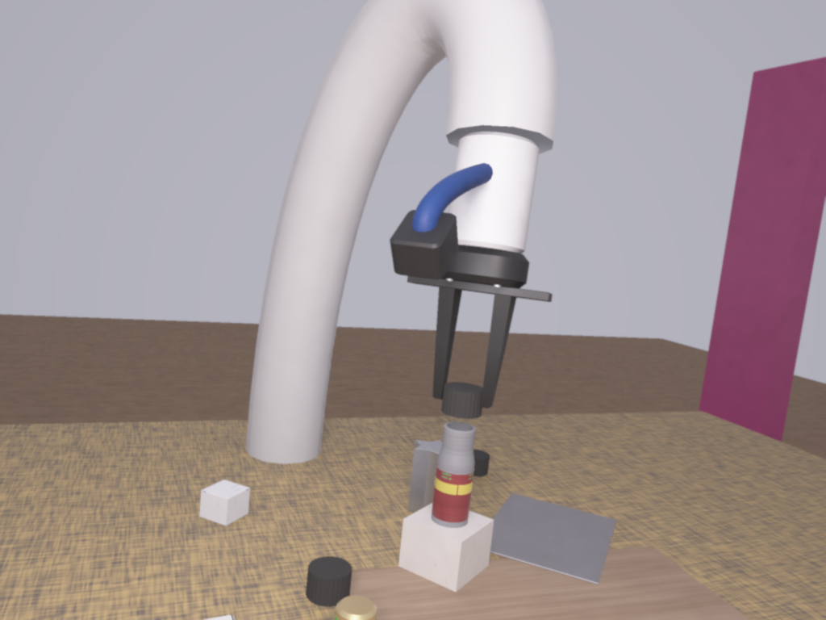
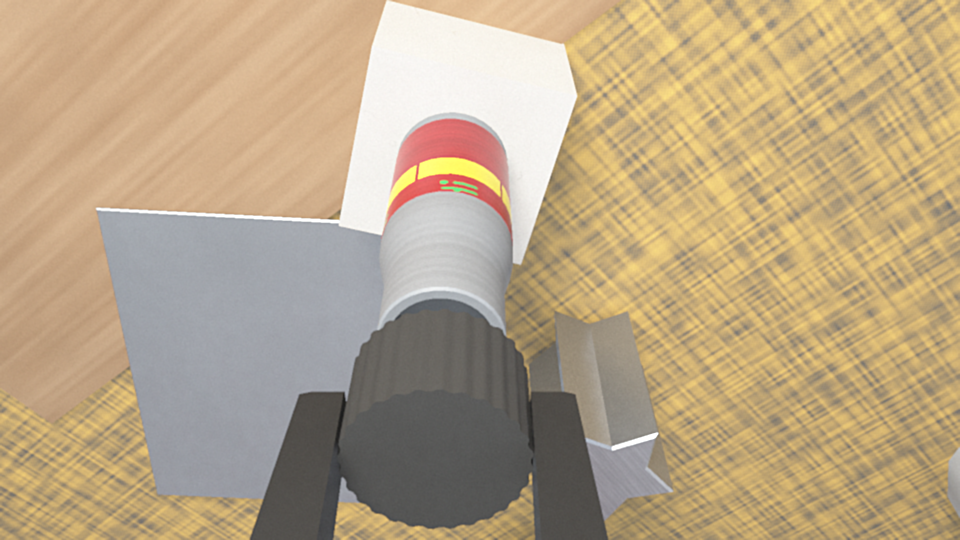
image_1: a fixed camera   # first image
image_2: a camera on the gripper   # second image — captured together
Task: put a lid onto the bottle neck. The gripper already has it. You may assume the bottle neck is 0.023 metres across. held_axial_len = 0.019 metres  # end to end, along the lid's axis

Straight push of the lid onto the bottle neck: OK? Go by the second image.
Yes. It's lined up and straight, so push it straight on.
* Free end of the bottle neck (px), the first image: x=460, y=426
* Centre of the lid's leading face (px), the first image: x=461, y=412
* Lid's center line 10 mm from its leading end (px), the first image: x=462, y=399
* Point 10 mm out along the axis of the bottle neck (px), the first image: x=461, y=413
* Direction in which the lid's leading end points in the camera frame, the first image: [-0.10, 0.99, 0.13]
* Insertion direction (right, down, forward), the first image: [-0.10, 0.99, 0.13]
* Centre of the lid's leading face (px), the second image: x=440, y=379
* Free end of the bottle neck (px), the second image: x=441, y=341
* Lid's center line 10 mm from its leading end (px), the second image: x=438, y=421
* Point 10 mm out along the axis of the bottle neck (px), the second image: x=439, y=378
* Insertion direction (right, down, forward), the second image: [0.00, -0.55, 0.84]
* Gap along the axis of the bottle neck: 10.4 mm
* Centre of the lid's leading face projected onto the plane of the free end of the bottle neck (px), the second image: x=442, y=340
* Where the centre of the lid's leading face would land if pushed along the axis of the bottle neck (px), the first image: x=459, y=426
